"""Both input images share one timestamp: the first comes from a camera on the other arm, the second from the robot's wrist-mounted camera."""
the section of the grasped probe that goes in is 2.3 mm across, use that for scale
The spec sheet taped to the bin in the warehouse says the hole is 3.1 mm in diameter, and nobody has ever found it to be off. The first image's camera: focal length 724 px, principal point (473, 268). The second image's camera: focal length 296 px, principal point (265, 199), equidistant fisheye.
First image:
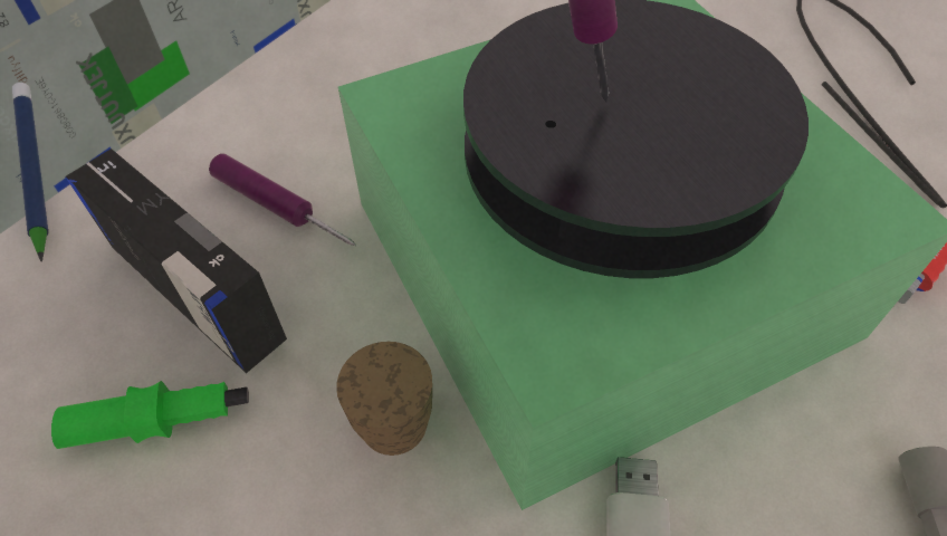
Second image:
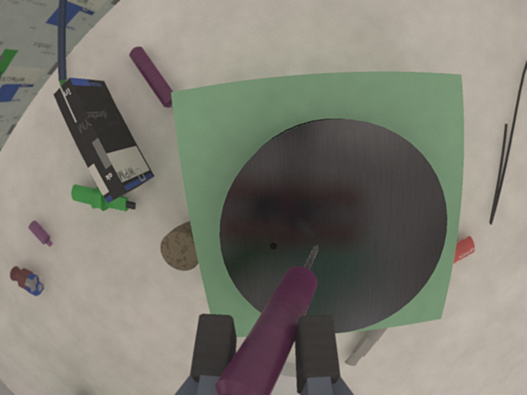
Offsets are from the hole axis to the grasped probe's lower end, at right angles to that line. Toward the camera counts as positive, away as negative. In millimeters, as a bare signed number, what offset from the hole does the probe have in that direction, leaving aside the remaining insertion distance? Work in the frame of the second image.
1
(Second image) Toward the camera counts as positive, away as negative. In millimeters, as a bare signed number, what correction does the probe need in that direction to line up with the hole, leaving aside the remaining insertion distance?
-1
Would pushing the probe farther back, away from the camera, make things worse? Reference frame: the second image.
No
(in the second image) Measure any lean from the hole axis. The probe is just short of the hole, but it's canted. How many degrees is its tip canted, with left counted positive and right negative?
-15°
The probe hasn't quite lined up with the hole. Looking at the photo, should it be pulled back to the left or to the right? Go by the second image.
It should be pulled back to the left.
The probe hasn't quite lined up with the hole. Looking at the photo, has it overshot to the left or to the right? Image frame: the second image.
It has overshot to the right.
